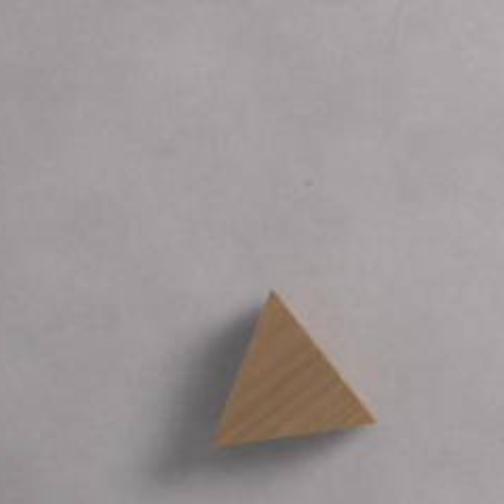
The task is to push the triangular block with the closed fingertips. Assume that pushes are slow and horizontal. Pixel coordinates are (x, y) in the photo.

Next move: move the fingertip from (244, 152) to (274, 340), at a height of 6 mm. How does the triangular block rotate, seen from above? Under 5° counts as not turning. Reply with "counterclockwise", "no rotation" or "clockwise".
no rotation
